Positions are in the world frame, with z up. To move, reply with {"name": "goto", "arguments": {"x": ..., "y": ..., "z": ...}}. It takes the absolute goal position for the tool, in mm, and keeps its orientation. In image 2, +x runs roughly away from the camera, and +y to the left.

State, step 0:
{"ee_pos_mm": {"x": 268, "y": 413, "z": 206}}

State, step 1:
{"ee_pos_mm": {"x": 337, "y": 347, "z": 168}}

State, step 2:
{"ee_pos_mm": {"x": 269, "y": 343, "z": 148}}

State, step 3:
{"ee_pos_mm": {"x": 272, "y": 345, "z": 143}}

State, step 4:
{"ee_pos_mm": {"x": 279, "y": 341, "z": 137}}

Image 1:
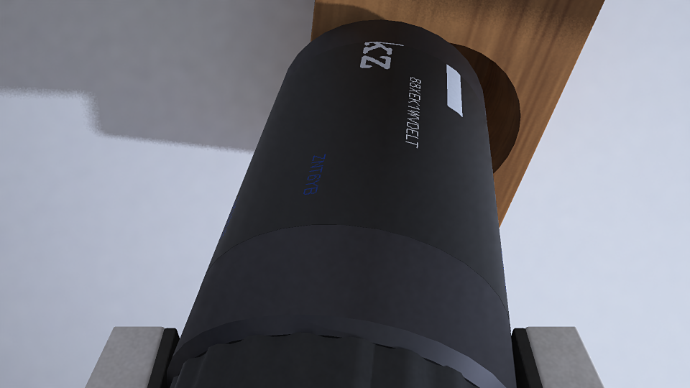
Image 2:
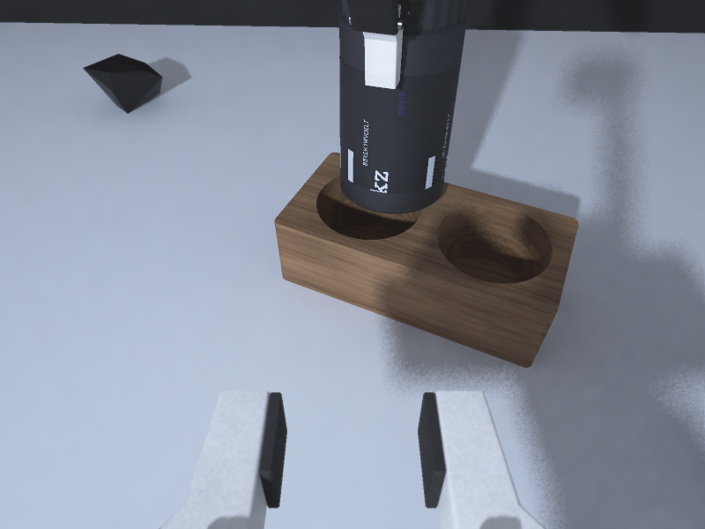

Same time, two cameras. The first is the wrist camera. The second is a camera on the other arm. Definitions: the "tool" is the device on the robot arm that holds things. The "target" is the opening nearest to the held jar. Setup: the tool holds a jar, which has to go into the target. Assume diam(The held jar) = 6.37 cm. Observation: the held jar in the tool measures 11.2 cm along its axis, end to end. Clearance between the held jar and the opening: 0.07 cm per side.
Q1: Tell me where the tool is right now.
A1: {"x": 279, "y": 341, "z": 137}

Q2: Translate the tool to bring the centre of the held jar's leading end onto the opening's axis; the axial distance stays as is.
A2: {"name": "goto", "arguments": {"x": 269, "y": 355, "z": 137}}
